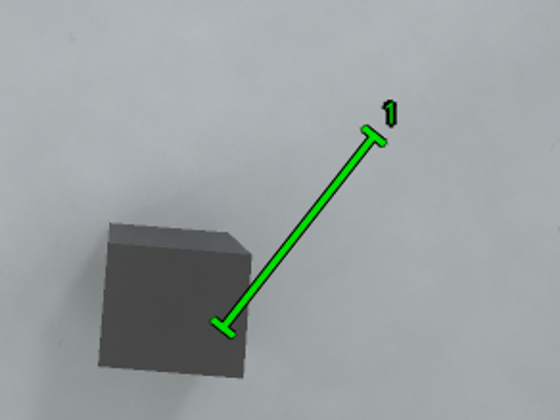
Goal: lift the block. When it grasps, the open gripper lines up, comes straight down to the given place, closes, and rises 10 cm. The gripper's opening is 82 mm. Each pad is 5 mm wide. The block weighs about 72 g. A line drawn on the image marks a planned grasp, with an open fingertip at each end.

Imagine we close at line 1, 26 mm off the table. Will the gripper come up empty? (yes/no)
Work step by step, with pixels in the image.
Open fingertips: [223, 327] and [373, 135]
Way in: a finger hits the block at [226, 364].
Answer: yes
